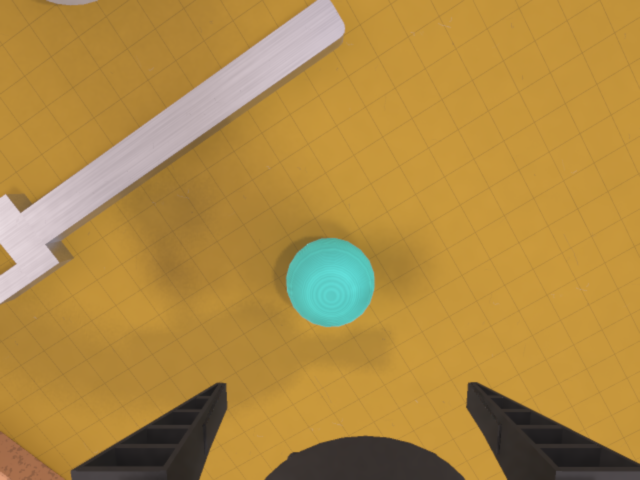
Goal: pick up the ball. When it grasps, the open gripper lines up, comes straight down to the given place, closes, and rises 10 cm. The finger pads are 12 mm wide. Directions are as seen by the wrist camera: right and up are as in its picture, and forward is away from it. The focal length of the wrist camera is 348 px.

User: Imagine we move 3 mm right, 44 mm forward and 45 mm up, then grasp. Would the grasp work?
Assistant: Yes
